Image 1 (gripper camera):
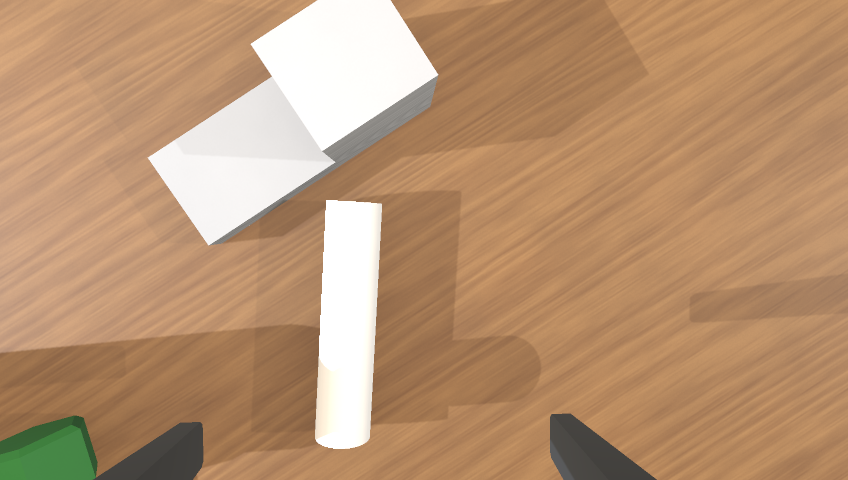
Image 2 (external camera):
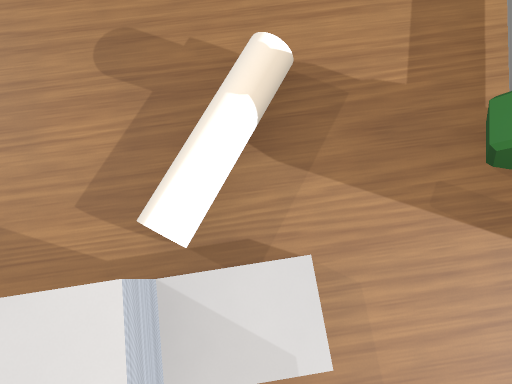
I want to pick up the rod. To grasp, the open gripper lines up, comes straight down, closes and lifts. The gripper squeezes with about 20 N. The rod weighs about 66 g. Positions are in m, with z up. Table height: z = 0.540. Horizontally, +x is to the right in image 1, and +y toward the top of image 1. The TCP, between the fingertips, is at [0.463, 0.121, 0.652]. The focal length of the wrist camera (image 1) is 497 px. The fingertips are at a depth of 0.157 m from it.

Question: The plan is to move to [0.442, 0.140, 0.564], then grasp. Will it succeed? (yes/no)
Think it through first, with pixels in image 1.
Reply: Open fingertips: [231, 322] and [456, 318]
Their height above the table: 0.024 m
Way in: clear.
The fingers overlap it by 0.003 m from their tips.
They meet a corner or a slope.
That's too steep for friction to hold.
Answer: no

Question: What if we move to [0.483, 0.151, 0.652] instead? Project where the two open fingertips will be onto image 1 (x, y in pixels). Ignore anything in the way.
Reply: [267, 346] and [613, 340]

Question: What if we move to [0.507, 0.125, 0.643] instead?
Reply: [348, 415] and [669, 407]

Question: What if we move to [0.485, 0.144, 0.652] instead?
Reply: [275, 366] and [620, 360]
